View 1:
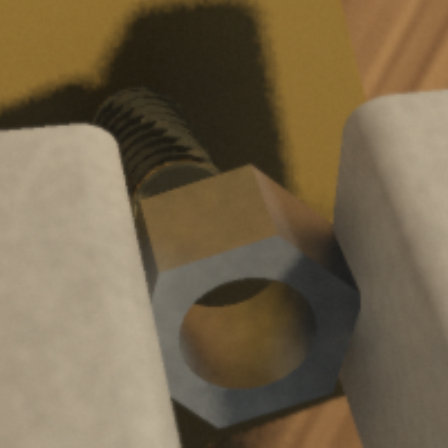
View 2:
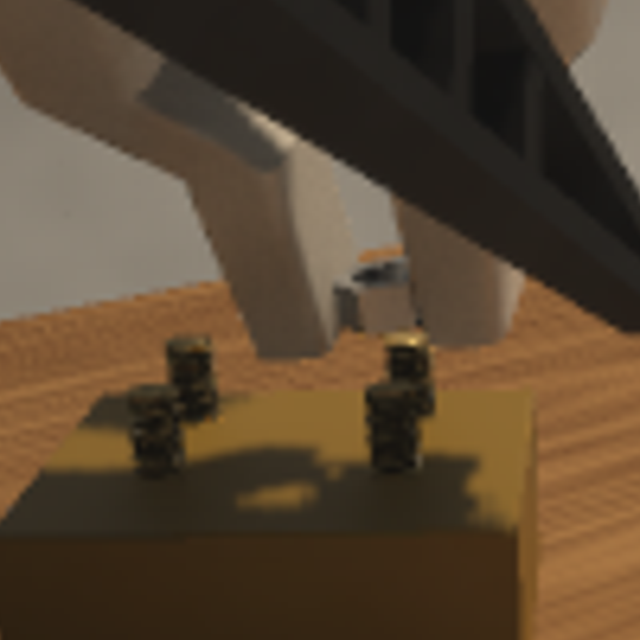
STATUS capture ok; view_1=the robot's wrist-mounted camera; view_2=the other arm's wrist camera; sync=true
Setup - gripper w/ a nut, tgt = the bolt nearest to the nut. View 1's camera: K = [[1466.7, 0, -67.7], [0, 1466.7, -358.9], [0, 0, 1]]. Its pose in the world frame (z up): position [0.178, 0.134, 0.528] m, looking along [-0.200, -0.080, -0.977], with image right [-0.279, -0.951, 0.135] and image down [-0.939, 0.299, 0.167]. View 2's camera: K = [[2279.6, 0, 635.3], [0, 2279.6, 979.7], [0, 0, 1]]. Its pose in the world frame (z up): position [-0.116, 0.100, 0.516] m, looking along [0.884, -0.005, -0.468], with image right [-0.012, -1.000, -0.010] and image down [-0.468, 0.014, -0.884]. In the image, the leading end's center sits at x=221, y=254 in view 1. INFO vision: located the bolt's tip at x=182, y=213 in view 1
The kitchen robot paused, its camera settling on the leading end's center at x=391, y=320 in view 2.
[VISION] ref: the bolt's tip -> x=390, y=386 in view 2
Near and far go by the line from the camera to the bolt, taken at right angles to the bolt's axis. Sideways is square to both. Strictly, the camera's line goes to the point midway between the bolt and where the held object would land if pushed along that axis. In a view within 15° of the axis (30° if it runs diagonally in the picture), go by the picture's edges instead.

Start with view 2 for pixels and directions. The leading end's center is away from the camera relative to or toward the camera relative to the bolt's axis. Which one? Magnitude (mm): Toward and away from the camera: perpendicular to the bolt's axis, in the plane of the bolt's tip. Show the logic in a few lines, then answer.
View 2: leading end at x=391, y=320, bolt at x=390, y=386
View 1: leading end at x=221, y=254, bolt at x=182, y=213
Let g be the gap along the axis, d the offset away from view 2's camera, and s the offset to the right in view 2
s ≈ 0.5 mm
In view 2 it looks 6.8 mm out along the axis: 0.97 g + 0.23 d = 6.8
In view 1 it looks 2.5 mm out along the axis: 0.58 g - 0.81 d + 0.09 s = 2.5
Solving: g = 6.6 mm, d = 1.7 mm
Answer: Away, 1.7 mm
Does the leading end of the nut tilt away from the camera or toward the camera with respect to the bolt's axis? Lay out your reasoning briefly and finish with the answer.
If it were straight, the nut would be seen about 78° from end-on
It's seen about 72° from end-on
Its tail end leans 78 - 72 = 6° toward the camera, so its leading end points away from the camera
Answer: Away
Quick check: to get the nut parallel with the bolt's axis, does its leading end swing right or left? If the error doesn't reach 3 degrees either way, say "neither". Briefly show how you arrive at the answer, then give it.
Leading end at x=391, y=320
10 mm back along its center line: x=373, y=226
If it were straight, that would be at x=386, y=222
The difference has a component of 13.2 px left
At about 9.63 px/mm, that's 13.2 / 9.63 = 1.4 mm
Its tail end leans asin(1.4 / 10) = 8° that way, so its leading end points right
Answer: Left
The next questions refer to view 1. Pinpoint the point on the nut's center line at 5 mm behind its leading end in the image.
x=247, y=332
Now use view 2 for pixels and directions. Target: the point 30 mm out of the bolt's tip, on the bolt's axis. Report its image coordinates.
x=372, y=88
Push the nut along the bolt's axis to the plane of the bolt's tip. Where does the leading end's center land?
x=395, y=382
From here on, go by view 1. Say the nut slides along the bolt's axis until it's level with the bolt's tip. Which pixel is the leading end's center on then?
x=180, y=182
